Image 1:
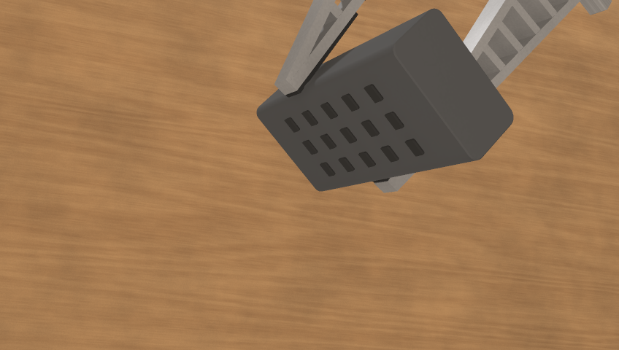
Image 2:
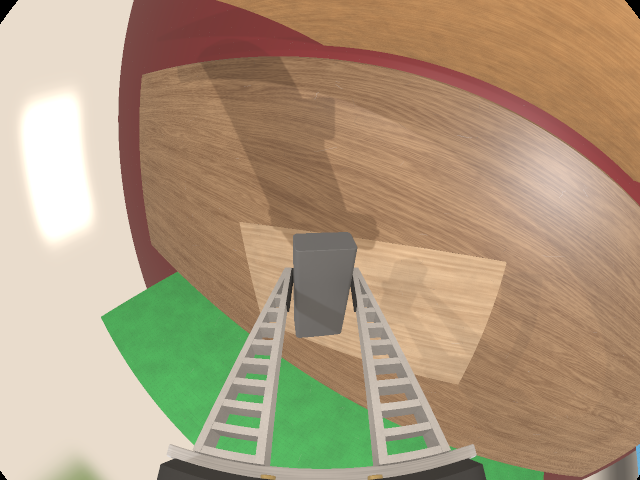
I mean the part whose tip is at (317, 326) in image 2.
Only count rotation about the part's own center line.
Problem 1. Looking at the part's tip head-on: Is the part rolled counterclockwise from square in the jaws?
no
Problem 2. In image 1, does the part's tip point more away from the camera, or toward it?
toward
